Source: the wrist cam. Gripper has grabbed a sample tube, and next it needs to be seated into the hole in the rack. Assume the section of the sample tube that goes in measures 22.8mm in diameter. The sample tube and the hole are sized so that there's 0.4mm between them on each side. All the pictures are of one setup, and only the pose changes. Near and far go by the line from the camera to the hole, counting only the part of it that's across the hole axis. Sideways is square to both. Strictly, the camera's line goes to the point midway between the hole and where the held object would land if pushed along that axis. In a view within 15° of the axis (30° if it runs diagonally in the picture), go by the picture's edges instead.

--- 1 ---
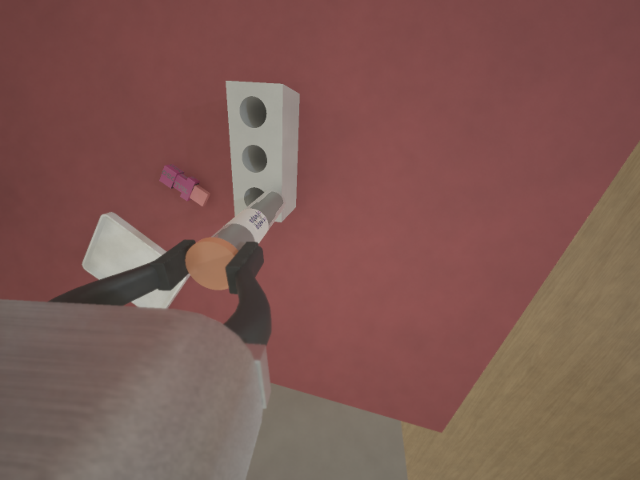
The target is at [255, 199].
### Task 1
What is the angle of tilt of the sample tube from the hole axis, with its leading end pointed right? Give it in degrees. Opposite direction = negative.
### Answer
-5

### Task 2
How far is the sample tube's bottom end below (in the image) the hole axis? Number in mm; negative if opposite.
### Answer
+0.1

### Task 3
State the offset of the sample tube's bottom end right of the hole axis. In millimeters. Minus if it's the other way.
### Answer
+18.7

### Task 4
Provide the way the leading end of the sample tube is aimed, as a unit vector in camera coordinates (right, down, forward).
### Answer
[0.08, -0.42, 0.91]

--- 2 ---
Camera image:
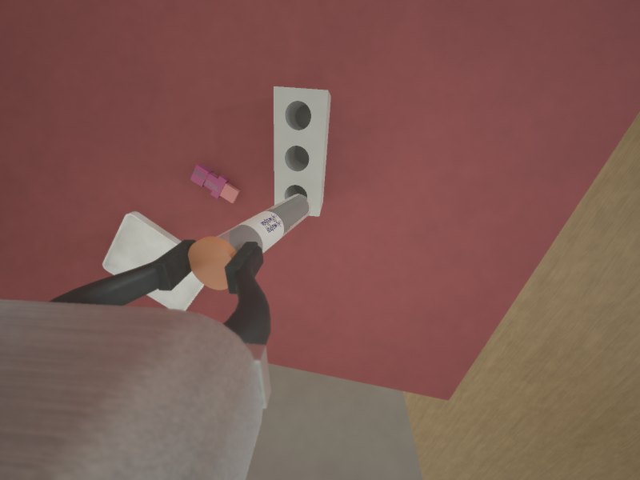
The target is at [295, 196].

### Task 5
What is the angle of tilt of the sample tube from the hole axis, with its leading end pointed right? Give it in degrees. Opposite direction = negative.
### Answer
+11

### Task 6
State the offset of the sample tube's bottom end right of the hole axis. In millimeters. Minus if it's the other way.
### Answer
+7.9

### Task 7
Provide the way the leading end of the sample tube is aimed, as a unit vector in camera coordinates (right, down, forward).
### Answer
[0.29, -0.38, 0.88]

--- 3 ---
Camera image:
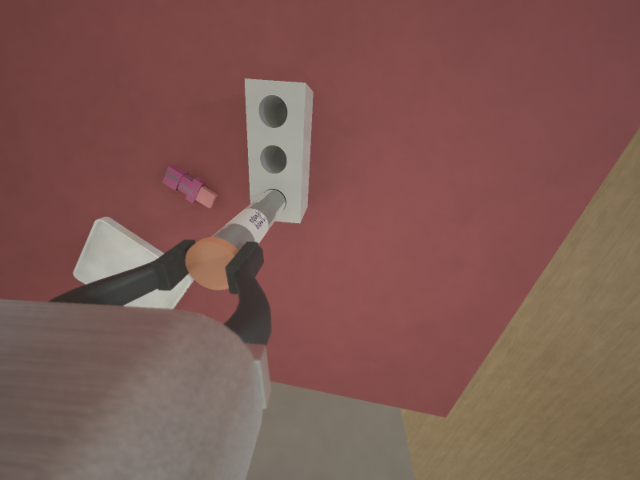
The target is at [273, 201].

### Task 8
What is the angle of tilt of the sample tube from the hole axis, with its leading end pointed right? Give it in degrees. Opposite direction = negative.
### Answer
0

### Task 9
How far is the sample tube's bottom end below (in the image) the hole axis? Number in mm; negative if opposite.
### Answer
0.0

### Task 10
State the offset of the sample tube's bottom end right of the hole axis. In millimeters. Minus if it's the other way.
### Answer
0.0

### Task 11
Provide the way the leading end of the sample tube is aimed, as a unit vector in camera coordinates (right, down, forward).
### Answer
[0.08, -0.42, 0.91]

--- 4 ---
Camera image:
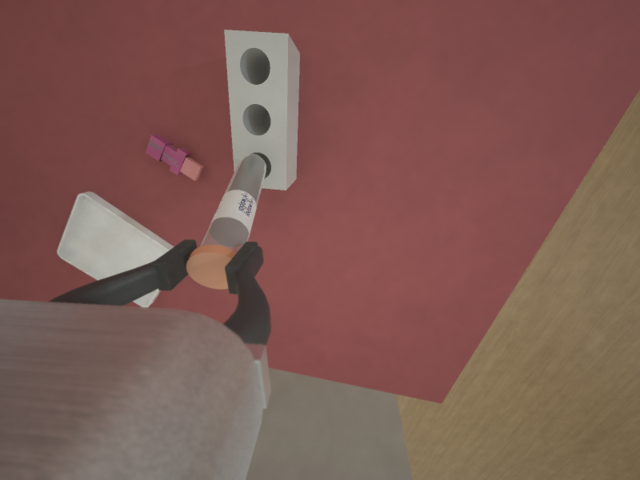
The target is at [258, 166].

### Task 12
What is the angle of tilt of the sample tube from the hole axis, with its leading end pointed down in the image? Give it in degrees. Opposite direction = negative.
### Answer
-18

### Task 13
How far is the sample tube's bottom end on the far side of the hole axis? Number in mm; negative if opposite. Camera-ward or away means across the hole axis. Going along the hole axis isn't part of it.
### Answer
+1.0

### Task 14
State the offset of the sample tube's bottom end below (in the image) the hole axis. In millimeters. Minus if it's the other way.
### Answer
-1.9

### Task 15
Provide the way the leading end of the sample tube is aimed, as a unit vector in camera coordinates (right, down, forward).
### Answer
[-0.04, -0.67, 0.74]

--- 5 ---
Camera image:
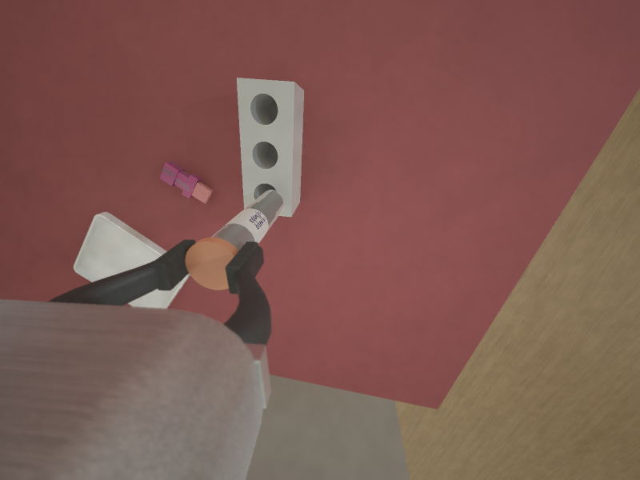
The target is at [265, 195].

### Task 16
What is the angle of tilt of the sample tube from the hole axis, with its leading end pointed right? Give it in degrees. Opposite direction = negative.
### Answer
0

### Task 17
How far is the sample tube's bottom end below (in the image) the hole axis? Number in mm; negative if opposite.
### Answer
+2.4

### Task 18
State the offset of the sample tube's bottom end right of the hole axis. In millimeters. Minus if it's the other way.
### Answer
+10.3

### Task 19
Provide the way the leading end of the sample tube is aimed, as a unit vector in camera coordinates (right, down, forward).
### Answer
[0.08, -0.42, 0.91]
